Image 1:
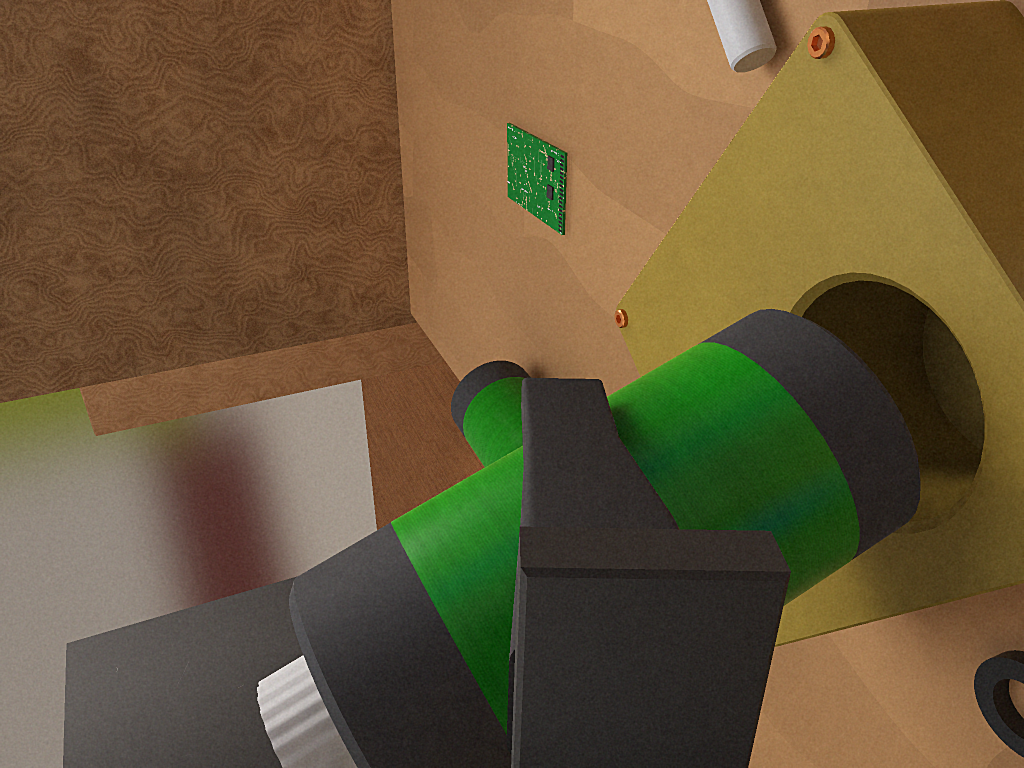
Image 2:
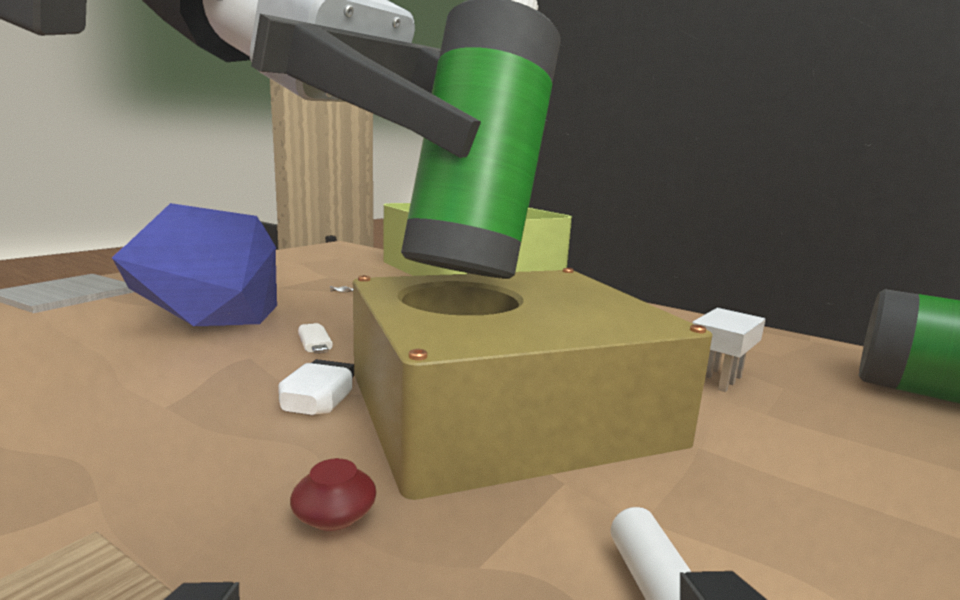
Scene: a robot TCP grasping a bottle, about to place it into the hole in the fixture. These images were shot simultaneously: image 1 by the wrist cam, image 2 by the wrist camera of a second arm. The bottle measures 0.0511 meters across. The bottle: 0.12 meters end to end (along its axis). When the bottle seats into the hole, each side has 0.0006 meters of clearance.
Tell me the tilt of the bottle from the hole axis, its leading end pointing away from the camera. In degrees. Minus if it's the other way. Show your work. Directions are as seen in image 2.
If it were straight, the bottle would be seen about 77° from end-on
It's seen about 93° from end-on
Its rear end leans 93 - 77 = 16° away from the camera, so its leading end points towards the camera
Answer: -16
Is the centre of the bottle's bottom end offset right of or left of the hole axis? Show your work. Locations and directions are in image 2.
Leading end at [457, 268], hole at [460, 296]
Gap along the axis ≈ 12.8 mm
Pushed straight in, it lands at [456, 296]
Its miss has a component of 4.7 px left
Scale that way ≈ 2.24 px/mm
Offset = 4.7 / 2.24 = 2.1 mm
Answer: Left
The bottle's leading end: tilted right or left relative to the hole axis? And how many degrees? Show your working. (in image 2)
Leading end at [457, 268]
50 mm back along its center line: [479, 157]
If it were straight, that would be at [461, 151]
The difference has a component of 17.7 px right
At about 2.34 px/mm, that's 17.7 / 2.34 = 7.6 mm
Its rear end leans asin(7.6 / 50) = 9° that way, so its leading end points left
Answer: Left, 9°
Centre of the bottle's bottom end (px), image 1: [824, 415]
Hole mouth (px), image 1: [865, 404]
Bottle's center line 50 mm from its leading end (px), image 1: [622, 541]
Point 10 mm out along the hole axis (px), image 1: [828, 414]
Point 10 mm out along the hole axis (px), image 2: [461, 274]
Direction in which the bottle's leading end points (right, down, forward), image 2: [-0.19, 0.98, -0.01]
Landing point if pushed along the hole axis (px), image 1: [872, 401]
